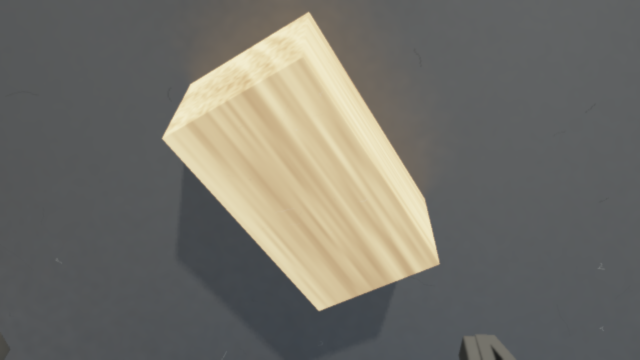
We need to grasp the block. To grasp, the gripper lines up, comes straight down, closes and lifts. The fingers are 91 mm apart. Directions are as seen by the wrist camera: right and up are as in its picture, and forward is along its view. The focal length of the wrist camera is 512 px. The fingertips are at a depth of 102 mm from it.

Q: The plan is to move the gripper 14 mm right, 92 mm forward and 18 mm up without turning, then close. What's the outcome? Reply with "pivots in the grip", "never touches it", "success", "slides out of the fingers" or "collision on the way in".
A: never touches it

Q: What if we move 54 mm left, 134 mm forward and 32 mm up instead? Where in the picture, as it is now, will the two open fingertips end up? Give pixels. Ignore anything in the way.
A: (66, 180) and (262, 181)

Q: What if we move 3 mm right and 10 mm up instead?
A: (19, 290) and (473, 295)

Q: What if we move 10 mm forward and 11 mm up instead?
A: (32, 277) and (448, 281)

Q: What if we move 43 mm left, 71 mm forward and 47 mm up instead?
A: (8, 134) and (275, 135)

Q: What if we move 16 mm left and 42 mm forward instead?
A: (38, 292) and (360, 296)

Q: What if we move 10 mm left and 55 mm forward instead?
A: (81, 283) and (376, 286)
